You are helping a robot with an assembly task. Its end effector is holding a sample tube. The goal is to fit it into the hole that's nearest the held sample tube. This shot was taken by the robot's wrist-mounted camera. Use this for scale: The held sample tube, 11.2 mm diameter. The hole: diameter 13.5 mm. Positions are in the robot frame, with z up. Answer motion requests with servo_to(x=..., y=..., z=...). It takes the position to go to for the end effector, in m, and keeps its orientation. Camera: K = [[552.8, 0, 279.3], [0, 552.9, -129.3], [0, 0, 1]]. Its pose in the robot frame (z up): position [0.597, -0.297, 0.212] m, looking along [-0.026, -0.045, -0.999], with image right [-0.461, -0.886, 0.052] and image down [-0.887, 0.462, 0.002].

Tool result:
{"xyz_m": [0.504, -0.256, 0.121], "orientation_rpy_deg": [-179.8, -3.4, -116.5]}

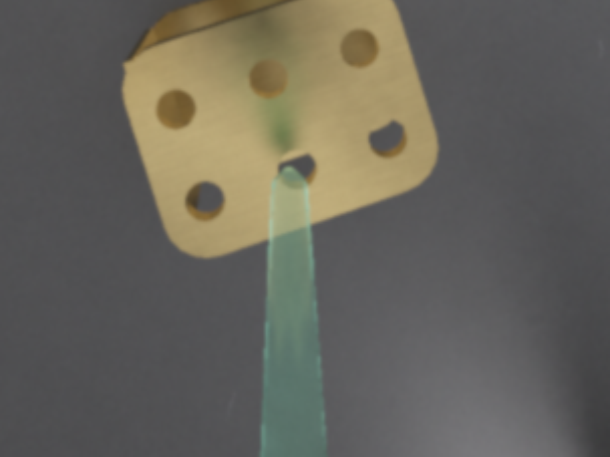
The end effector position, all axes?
[0.504, -0.256, 0.121]
